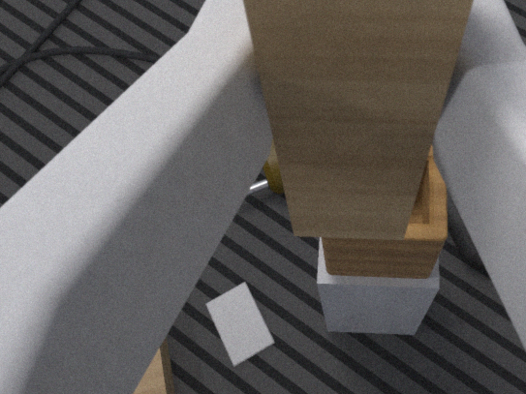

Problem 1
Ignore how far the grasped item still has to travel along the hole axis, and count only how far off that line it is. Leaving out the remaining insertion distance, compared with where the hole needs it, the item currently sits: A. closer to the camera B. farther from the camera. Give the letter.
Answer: A
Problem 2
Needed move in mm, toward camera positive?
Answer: -12.1 mm
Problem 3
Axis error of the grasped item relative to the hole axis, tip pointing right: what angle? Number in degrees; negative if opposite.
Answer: -1
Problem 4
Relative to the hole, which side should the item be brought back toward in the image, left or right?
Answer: Right
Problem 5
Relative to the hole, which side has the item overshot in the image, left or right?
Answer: Left
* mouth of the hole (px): [384, 188]
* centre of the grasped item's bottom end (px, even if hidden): [350, 201]
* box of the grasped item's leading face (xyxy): [300, 168, 397, 235]
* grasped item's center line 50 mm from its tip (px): [353, 105]
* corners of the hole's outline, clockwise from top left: [341, 155], [429, 159], [430, 223], [337, 219]
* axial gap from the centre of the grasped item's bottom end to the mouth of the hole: 27.4 mm
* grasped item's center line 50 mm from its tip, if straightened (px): [348, 106]
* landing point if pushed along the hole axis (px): [350, 233]
